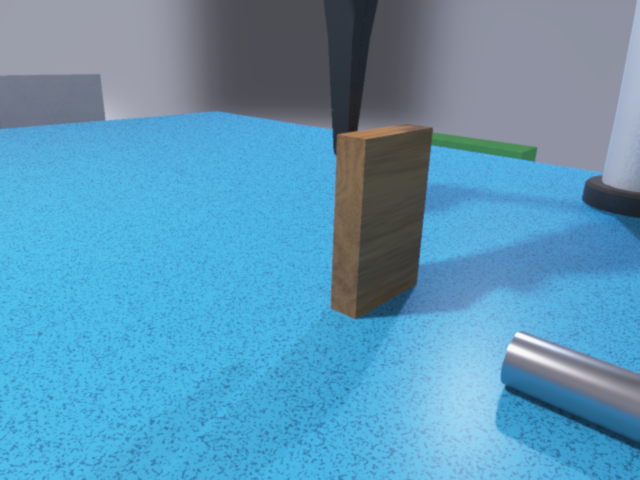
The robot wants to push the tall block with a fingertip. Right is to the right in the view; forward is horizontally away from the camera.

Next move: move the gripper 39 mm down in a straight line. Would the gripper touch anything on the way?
No.
